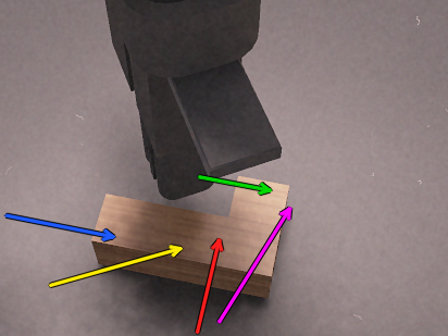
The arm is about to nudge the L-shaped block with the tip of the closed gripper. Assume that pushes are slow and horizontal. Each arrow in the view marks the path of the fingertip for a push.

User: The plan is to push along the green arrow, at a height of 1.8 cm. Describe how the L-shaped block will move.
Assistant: It slides, and turns clockwise by about 35° (seen from above).
